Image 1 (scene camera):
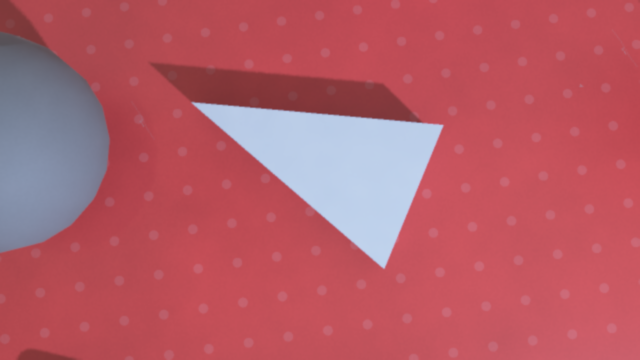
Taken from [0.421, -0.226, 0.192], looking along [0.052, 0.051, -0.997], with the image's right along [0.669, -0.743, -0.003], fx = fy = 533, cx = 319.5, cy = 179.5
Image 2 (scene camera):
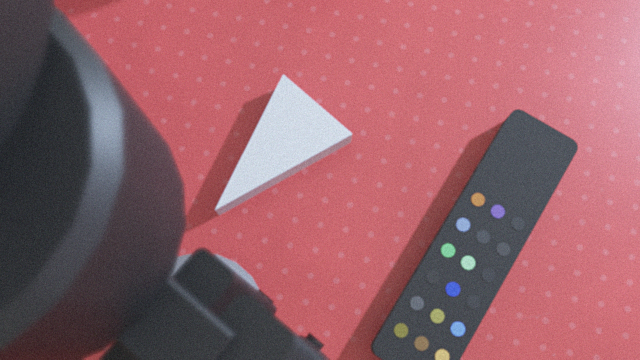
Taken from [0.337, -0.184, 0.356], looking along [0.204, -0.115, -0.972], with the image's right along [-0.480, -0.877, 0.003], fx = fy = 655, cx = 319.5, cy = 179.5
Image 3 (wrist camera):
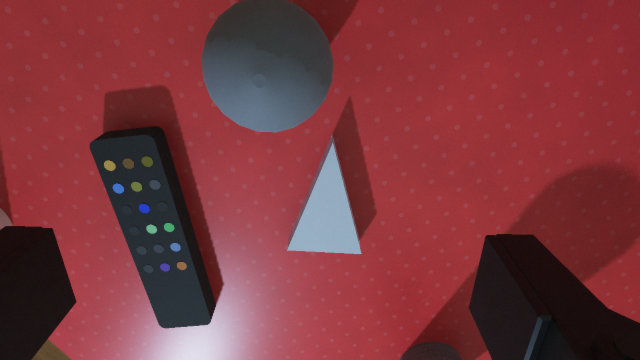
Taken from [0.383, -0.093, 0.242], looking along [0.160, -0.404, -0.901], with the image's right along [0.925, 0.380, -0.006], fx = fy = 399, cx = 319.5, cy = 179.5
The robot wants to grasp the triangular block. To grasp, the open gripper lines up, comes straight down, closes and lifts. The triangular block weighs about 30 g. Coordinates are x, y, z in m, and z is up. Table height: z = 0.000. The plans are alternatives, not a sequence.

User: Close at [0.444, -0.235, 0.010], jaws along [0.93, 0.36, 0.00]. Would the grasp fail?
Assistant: No.

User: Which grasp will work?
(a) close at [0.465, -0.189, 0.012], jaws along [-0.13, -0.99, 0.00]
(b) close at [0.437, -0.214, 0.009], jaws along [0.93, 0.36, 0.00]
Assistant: (b)

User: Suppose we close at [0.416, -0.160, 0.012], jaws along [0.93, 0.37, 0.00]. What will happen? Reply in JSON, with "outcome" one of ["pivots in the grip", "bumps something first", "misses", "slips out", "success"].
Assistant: {"outcome": "bumps something first"}
